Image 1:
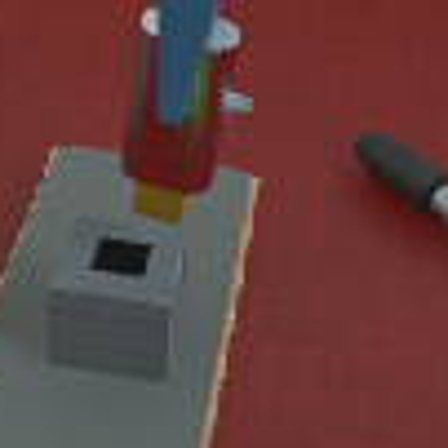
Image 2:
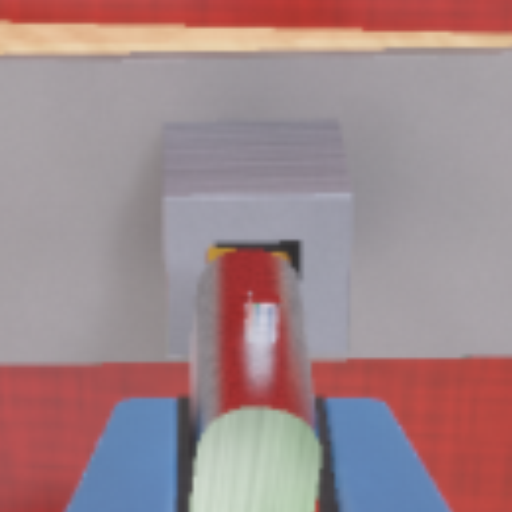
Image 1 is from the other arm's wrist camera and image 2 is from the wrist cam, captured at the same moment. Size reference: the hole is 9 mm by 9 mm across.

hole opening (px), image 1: (121, 257)
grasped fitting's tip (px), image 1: (161, 206)
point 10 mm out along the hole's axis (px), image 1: (123, 208)
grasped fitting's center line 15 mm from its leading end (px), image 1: (173, 131)
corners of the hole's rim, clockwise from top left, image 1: (100, 236), (152, 244), (143, 277), (89, 269)
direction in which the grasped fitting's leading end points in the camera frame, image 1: [-0.12, 0.83, 0.54]
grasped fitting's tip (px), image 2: (243, 283)
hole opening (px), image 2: (257, 278)
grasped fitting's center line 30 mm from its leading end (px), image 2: (253, 460)
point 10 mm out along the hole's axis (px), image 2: (262, 332)
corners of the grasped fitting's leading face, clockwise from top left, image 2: (208, 244), (287, 251), (278, 322), (200, 315)
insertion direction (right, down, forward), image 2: [-0.01, -0.38, 0.93]
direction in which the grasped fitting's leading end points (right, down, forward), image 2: [0.00, -0.31, 0.95]
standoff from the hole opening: 10.1 mm
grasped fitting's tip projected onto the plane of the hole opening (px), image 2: (240, 230)
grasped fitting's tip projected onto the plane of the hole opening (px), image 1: (158, 255)
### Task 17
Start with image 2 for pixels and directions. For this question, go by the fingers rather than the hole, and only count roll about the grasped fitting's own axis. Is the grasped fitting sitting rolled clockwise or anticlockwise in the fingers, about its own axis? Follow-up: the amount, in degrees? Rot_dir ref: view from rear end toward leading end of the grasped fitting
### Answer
clockwise, 5.5 degrees
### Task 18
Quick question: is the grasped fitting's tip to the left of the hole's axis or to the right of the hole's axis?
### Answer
left
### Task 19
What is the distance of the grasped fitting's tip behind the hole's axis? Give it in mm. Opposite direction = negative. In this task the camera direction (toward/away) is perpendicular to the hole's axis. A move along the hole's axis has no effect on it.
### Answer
-6.0
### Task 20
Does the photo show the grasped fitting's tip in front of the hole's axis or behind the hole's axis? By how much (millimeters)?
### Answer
in front, 6.0 mm
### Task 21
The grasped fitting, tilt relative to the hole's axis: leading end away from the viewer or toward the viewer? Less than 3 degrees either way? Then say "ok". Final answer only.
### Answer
away
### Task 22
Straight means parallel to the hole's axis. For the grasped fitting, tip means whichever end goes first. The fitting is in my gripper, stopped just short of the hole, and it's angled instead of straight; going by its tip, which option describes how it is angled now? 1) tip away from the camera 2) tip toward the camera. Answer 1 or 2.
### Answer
1
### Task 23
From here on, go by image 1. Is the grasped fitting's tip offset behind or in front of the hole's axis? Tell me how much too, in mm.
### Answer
behind, 1.0 mm
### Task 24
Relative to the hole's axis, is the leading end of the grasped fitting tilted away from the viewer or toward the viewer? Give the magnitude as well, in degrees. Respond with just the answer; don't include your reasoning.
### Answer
away, 0.2 degrees
